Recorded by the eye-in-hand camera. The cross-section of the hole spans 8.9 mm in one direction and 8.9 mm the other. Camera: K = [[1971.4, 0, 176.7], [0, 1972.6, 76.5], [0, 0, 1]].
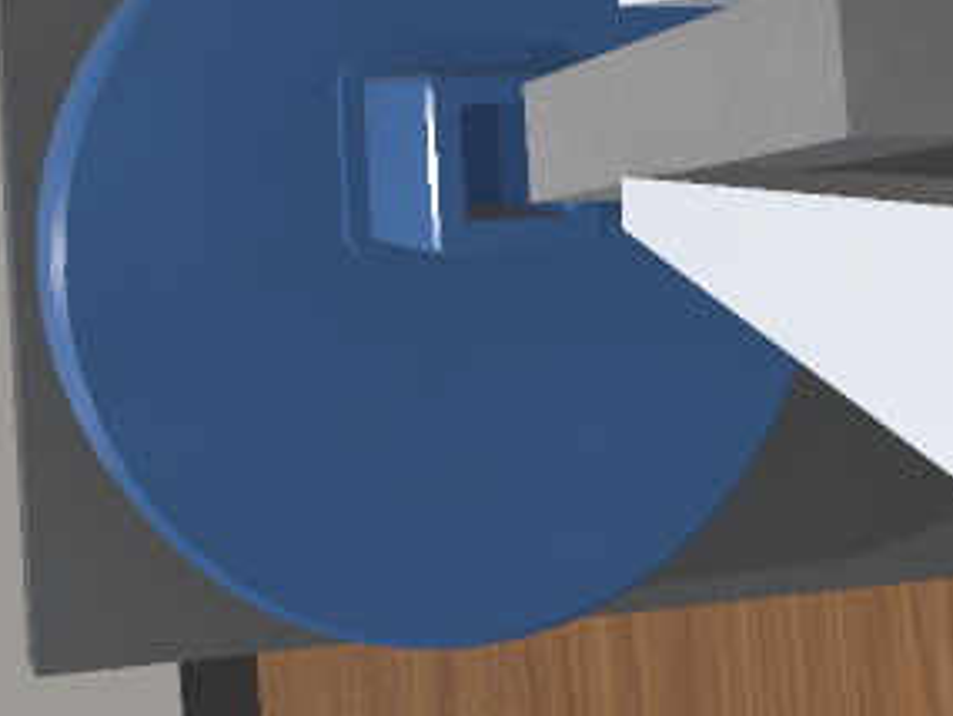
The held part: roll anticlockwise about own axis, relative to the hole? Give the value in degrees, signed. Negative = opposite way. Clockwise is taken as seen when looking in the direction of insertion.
-2

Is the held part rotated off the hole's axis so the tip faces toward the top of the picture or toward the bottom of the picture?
Down

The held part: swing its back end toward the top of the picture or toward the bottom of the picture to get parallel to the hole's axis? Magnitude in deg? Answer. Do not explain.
7° down

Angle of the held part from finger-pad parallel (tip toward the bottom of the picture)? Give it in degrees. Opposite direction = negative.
7

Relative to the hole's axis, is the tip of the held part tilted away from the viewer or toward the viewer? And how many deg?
1° away

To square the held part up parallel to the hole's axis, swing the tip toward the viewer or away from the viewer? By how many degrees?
1° toward

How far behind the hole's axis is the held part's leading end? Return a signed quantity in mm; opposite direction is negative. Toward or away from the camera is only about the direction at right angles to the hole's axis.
2.2

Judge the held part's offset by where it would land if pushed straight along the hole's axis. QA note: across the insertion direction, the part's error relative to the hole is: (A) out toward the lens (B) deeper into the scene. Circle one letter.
B
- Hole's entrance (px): (517, 160)
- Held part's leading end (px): (583, 142)
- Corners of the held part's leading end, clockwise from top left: (523, 84), (635, 82), (643, 199), (530, 202)
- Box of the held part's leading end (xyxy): [523, 82, 643, 202]
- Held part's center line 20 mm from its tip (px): (701, 110)
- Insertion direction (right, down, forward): [-0.19, 0.01, 0.98]
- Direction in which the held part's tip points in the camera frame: [-0.18, 0.13, 0.97]
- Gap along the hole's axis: 7.3 mm
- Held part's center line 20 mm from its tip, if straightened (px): (705, 148)
